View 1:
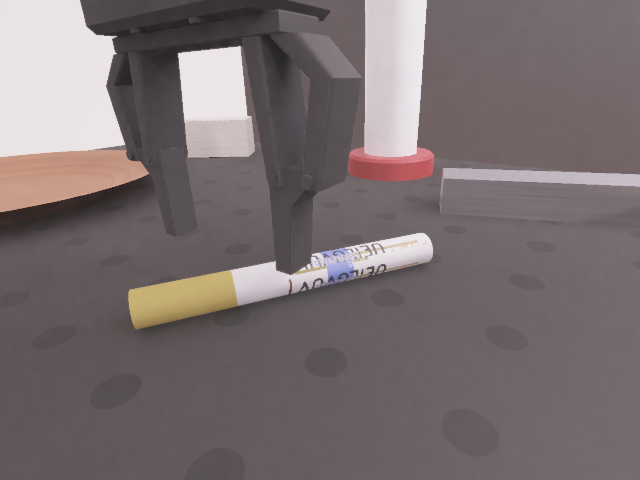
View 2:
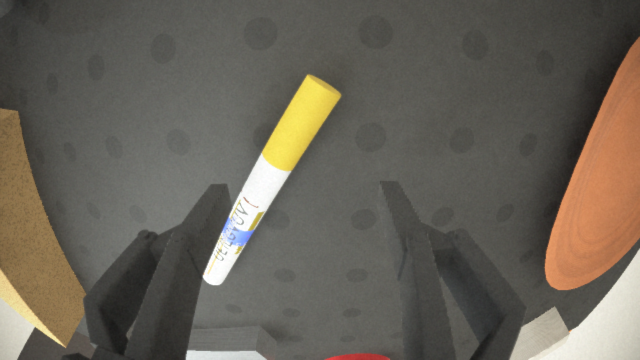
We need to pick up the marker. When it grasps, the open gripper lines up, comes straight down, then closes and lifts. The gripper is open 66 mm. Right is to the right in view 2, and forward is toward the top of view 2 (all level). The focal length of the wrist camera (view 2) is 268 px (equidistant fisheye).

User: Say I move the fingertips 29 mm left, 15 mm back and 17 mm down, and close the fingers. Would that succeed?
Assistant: Yes.

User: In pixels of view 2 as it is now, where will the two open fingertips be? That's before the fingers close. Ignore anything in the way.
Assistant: [196, 201] and [314, 201]

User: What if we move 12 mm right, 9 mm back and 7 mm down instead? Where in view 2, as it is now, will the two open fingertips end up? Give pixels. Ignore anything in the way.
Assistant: [261, 204] and [397, 201]

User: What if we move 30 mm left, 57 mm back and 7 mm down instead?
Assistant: [207, 265] and [312, 269]
